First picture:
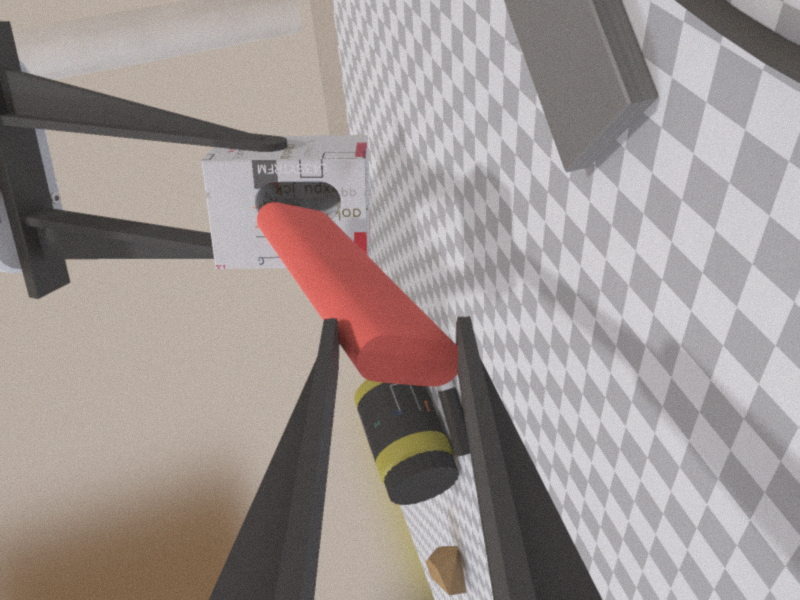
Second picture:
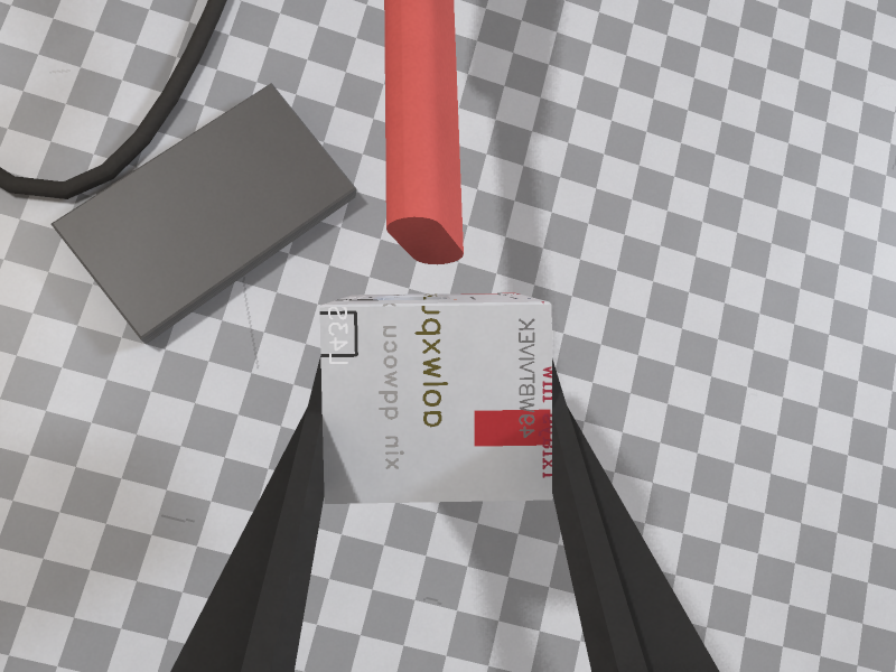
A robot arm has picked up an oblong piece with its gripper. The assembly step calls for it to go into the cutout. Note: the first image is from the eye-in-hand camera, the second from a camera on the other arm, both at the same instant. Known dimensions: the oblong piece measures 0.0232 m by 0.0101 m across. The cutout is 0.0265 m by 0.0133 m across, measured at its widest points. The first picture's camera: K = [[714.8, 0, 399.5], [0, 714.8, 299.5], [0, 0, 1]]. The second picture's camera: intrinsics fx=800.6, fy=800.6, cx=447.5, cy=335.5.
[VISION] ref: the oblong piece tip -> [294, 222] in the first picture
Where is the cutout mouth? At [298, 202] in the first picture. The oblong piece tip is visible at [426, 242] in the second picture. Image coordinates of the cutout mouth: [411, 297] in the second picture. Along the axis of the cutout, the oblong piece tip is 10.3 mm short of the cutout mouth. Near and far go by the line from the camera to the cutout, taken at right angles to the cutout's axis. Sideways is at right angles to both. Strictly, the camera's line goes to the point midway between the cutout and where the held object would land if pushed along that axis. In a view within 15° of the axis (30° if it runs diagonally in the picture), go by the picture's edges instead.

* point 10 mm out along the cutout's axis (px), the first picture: [295, 213]
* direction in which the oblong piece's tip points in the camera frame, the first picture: [-0.38, -0.39, 0.84]
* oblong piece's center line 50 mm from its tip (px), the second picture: [421, 17]
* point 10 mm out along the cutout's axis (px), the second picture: [411, 244]
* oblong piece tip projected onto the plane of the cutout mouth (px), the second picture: [427, 297]
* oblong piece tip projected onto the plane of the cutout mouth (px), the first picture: [298, 211]
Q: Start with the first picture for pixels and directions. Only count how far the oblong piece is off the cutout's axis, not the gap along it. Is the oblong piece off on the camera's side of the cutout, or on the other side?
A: the other side
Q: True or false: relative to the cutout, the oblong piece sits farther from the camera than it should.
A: True
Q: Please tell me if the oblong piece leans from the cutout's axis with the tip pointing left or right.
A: left
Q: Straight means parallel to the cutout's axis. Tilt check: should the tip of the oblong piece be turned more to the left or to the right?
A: right
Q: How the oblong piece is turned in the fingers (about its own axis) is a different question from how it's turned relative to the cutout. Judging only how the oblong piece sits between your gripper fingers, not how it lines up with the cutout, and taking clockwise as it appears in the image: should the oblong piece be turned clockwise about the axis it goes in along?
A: No
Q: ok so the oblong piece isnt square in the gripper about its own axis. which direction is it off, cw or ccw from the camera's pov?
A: cw
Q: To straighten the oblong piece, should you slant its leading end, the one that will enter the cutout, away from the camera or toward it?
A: toward
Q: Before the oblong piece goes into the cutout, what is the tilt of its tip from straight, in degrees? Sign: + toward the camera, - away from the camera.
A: -9°
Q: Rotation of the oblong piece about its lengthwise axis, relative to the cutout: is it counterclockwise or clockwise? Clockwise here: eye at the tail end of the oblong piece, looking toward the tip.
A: clockwise
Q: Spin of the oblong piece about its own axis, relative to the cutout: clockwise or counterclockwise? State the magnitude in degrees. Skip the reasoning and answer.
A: clockwise, 19°
